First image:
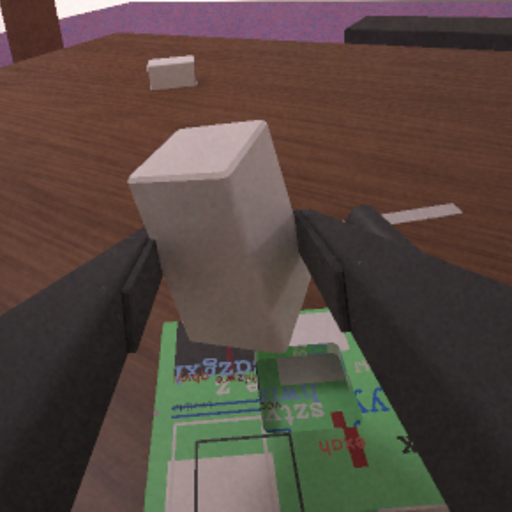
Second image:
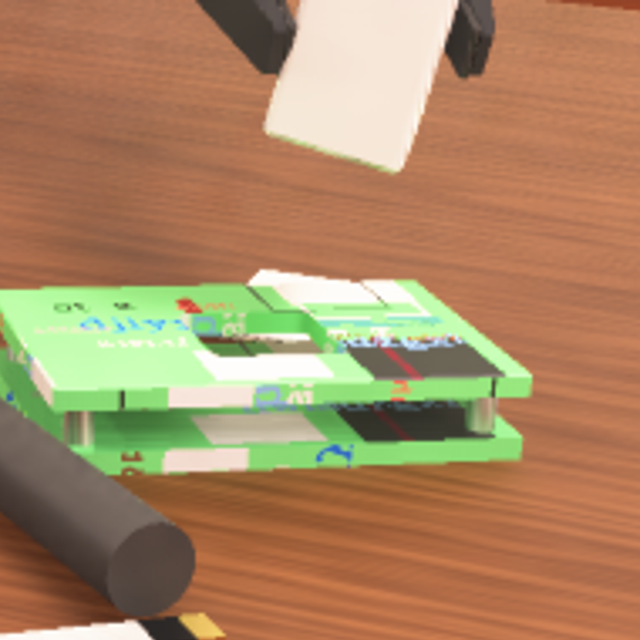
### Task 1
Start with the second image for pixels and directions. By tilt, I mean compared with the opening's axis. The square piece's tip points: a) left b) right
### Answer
a
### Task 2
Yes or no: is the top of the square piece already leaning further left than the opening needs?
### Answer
no
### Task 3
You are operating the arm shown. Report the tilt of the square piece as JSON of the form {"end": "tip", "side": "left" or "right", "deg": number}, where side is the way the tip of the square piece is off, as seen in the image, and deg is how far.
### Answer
{"end": "tip", "side": "left", "deg": 12}
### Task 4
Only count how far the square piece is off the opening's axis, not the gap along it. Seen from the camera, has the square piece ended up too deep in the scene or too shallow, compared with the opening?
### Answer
Too deep
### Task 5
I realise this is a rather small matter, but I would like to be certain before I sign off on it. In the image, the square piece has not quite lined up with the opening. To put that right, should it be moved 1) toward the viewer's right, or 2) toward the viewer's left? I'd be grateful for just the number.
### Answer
2
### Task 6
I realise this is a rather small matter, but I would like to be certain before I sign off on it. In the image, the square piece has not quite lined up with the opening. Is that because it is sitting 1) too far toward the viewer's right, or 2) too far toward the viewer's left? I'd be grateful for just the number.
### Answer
1
